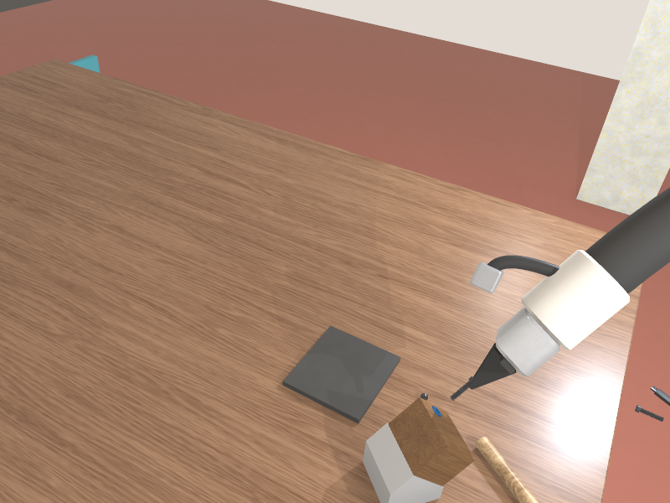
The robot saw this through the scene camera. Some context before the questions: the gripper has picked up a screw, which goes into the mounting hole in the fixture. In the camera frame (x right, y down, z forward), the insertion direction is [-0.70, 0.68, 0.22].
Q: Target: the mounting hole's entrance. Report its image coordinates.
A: (437, 410)
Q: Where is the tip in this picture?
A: (451, 398)
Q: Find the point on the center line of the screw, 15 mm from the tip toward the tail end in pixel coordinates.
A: (462, 389)
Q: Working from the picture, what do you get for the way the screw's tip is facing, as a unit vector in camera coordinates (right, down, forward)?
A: [-0.70, 0.68, 0.22]
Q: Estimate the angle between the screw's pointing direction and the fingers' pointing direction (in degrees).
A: 0°
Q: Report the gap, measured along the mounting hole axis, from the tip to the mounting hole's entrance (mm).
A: 21.0 mm
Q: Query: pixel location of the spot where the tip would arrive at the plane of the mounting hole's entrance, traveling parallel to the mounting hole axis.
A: (437, 410)
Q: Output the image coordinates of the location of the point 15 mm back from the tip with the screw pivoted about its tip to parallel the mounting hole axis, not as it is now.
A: (462, 389)
